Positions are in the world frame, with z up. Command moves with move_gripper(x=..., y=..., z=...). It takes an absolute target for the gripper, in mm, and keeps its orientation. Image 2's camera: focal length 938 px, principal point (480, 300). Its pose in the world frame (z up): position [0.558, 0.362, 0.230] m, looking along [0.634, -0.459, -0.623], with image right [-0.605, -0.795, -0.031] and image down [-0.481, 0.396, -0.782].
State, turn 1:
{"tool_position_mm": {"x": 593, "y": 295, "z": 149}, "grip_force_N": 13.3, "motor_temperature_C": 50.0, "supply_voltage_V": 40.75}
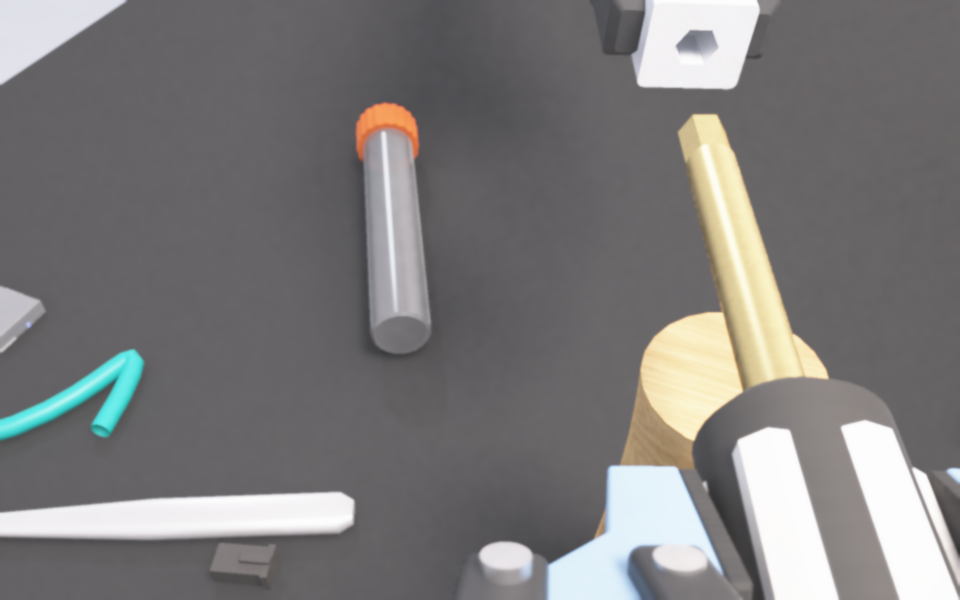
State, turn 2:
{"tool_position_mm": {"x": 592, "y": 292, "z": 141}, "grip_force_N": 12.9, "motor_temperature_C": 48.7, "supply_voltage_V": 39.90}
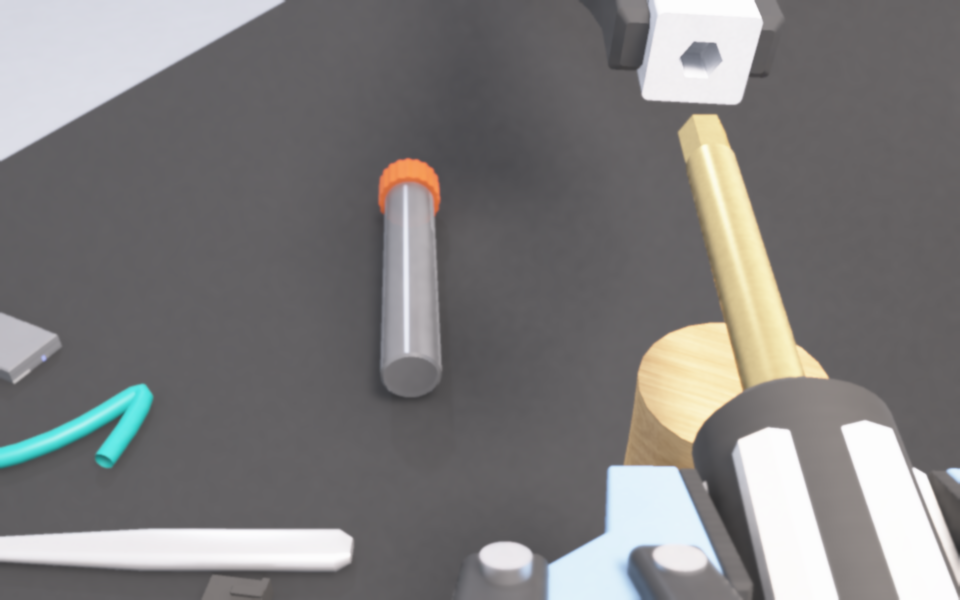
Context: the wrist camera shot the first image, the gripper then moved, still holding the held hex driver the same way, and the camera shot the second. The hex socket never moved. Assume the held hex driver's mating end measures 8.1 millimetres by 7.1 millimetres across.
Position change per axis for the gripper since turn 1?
{"x": -1, "y": -3, "z": -8}
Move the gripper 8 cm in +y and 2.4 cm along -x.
move_gripper(x=568, y=372, z=141)
